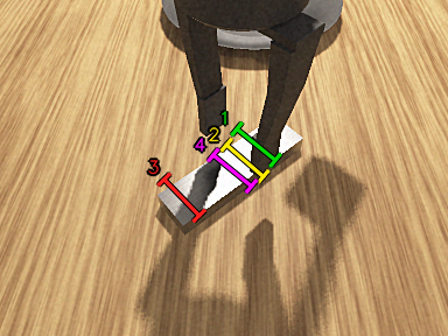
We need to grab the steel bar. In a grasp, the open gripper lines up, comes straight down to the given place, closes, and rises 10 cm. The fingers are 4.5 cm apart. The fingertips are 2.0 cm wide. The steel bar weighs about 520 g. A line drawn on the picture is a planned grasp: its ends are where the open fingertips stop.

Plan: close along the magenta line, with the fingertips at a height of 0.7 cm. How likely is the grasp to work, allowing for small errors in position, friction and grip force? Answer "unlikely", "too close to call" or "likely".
likely
